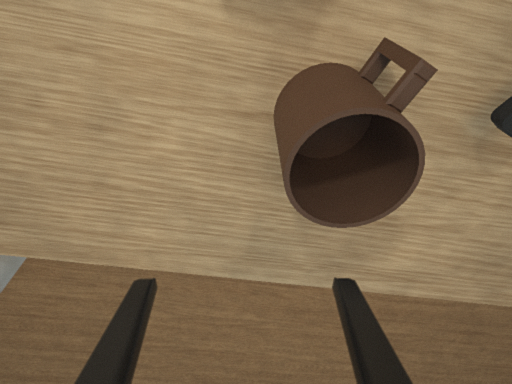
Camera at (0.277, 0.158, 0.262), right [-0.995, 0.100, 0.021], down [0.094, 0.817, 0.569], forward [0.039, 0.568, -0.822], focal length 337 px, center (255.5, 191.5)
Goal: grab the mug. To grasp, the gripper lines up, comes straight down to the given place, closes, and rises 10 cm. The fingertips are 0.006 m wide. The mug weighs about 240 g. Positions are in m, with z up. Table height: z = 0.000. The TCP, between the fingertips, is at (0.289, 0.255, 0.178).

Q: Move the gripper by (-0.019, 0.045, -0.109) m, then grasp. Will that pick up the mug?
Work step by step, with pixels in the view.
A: Open fingertips: (234, 200) and (326, 201)
Their height above the table: 0.070 m
Way in: a finger hits the mug at (333, 224).
Answer: No
